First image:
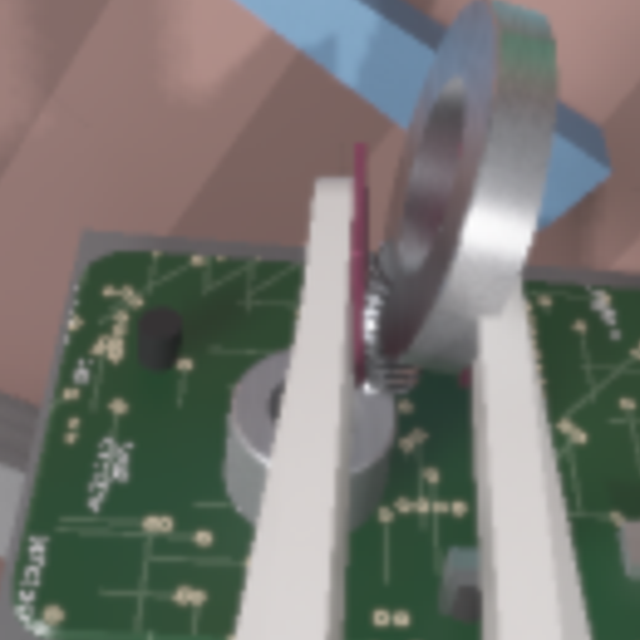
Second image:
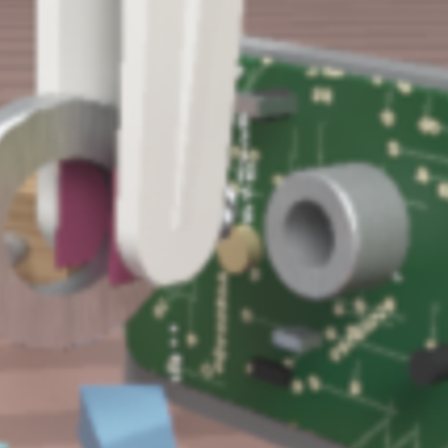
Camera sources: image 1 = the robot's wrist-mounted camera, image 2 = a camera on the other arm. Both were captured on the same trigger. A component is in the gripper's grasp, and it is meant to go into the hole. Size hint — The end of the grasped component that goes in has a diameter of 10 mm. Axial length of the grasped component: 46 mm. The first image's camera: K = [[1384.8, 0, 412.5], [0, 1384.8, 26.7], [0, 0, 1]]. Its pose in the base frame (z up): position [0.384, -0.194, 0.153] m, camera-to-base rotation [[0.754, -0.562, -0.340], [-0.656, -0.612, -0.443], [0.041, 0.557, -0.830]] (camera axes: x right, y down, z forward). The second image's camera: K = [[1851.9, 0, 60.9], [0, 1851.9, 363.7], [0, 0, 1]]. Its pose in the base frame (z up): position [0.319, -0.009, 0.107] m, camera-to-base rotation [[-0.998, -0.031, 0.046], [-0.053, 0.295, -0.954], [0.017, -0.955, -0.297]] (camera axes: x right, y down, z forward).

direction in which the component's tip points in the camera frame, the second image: [0.89, -0.11, 0.45]
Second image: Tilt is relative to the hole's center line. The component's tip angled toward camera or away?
toward
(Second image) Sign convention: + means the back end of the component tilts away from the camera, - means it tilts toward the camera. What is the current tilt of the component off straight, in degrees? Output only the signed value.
+9.4
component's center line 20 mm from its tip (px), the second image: x=102, y=218
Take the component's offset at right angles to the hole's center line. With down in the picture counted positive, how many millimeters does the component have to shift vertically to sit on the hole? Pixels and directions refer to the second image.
6.3 mm
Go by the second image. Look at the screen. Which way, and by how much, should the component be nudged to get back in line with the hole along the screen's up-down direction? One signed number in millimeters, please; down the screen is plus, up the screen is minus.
+6.3 mm
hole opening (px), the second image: x=308, y=235
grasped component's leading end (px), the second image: x=219, y=208
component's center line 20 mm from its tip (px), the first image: x=436, y=233
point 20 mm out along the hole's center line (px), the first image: x=334, y=284
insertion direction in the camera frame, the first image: [-0.14, 0.83, 0.55]
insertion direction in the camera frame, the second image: [0.79, -0.17, 0.59]
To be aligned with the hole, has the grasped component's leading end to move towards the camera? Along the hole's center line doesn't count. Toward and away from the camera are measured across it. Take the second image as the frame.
yes
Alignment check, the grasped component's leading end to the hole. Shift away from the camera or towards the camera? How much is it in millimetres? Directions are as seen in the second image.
3.8 mm towards
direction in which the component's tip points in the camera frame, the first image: [-0.31, 0.79, 0.53]
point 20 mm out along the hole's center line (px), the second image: x=210, y=252
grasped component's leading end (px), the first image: x=377, y=363
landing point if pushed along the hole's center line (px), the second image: x=284, y=197
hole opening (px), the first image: x=315, y=408
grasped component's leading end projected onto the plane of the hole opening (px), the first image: x=362, y=444
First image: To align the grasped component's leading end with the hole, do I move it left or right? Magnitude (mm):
6.1 mm left
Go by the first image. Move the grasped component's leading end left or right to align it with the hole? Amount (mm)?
6.1 mm left
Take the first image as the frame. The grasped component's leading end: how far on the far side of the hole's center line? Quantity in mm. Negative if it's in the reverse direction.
-4.1
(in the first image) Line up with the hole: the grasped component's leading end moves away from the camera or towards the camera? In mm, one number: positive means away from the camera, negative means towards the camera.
4.1
